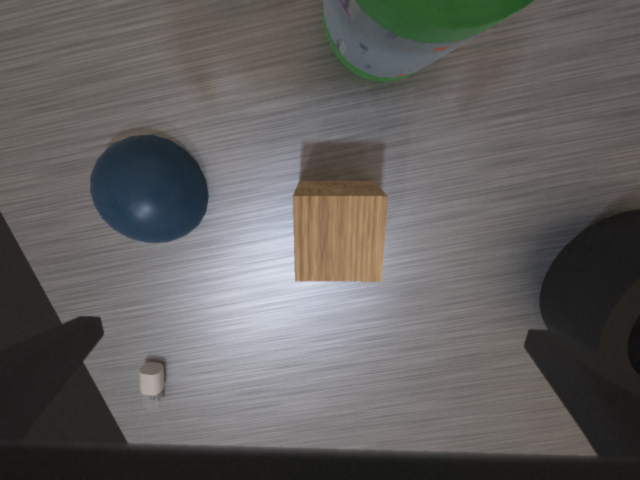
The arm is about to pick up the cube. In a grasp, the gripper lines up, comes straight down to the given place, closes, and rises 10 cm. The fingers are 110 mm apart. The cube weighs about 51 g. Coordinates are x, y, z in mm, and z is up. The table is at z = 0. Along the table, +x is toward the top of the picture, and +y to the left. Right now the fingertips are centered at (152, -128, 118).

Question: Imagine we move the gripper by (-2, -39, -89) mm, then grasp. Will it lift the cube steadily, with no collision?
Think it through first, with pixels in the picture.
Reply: Open fingertips: (288, 227) and (495, 233)
Their height above the table: 29 mm
Way in: clear.
The fingers overlap it by 15 mm from their tips.
Width at the pads: 43 mm
Once gripped, the pads press on it head-on.
Weight: about 51 g
Center of mass: (337, 227), 1 mm horizontally from the middle of where it's gripped
The pads can hold that.
Answer: Yes

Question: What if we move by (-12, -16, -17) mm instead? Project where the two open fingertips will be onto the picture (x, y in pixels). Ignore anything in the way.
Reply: (194, 326) and (534, 336)

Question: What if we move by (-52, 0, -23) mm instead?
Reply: (173, 405) and (459, 413)

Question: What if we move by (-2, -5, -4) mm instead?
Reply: (131, 323) and (532, 335)

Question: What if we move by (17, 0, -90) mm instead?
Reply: (211, 193) and (425, 199)
